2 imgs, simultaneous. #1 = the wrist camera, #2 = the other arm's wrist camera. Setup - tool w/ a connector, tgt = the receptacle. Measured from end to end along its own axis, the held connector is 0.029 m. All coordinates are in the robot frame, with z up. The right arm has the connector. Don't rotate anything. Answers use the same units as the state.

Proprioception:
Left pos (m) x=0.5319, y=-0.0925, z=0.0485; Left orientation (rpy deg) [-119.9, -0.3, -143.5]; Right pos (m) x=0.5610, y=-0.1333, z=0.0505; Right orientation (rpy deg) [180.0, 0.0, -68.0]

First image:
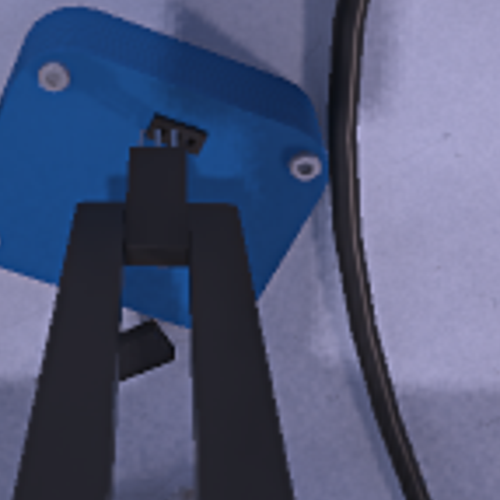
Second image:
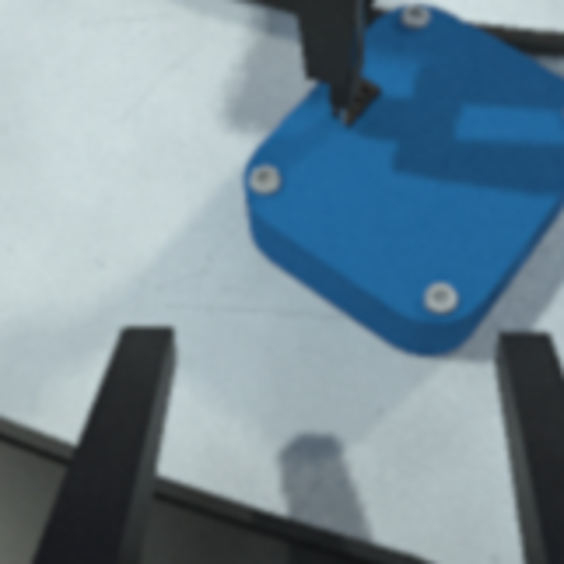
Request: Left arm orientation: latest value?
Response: [-119.9, -0.3, -143.5]
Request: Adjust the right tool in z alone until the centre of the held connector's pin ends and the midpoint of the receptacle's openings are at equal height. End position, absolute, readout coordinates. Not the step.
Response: x=0.5610, y=-0.1333, z=0.0504
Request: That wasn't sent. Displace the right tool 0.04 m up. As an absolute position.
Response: x=0.5610, y=-0.1333, z=0.0905
